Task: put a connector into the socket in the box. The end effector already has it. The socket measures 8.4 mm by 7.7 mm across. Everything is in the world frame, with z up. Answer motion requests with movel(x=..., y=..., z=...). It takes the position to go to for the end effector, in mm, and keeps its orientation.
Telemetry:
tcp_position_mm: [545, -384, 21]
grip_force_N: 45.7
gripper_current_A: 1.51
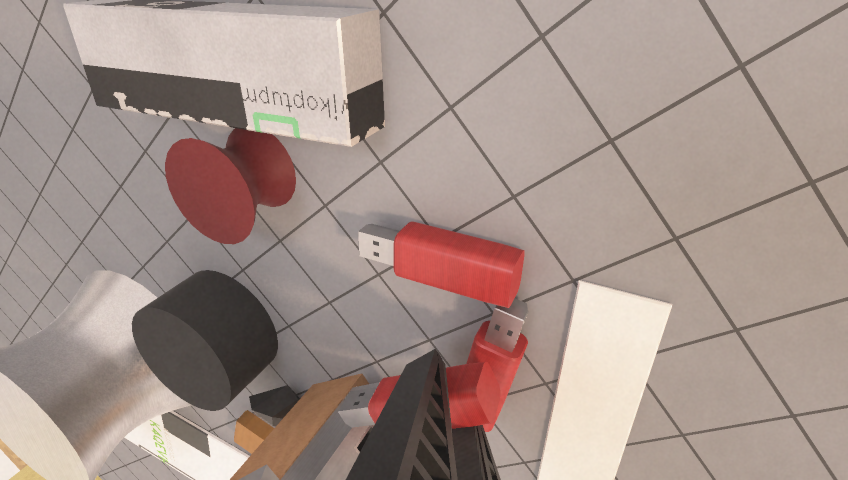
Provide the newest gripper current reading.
1.51 A
